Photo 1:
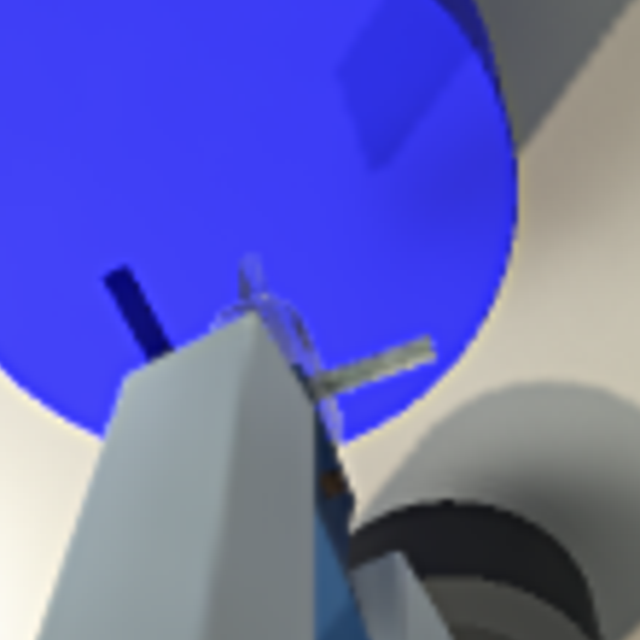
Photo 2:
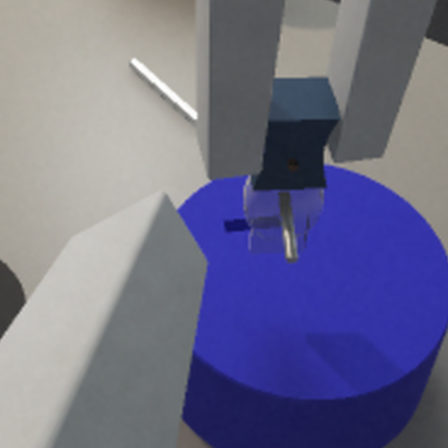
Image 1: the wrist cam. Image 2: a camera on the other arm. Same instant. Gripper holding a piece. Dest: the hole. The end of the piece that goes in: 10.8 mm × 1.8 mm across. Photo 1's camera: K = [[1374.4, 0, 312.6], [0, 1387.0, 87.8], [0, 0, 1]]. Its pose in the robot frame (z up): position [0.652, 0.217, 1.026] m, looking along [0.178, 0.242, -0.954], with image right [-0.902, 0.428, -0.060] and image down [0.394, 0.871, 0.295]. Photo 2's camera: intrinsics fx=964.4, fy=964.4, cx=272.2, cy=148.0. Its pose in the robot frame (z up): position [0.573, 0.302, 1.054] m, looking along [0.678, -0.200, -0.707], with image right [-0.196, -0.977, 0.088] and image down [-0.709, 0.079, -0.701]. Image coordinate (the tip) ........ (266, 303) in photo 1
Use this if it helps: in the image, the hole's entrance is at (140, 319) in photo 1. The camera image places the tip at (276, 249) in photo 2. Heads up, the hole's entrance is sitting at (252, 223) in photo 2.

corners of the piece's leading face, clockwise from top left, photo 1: (239, 260), (256, 254), (293, 346), (276, 352)
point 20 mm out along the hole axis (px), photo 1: (101, 417)
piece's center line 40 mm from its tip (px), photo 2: (293, 118)
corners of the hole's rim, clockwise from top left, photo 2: (223, 220), (278, 215), (281, 227), (225, 232)
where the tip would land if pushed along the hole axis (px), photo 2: (271, 285)
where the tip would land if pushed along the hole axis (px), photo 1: (277, 253)
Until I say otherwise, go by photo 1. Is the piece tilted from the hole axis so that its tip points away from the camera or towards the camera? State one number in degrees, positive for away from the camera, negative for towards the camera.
2
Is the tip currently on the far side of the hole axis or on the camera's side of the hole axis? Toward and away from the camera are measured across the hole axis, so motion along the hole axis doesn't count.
camera's side
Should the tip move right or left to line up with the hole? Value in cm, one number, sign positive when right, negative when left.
-1.17
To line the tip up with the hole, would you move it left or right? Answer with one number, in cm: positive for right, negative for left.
-1.17
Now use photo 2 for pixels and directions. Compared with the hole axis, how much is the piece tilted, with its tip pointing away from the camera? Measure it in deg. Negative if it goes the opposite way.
7
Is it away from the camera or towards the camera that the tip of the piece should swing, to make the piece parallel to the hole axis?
towards
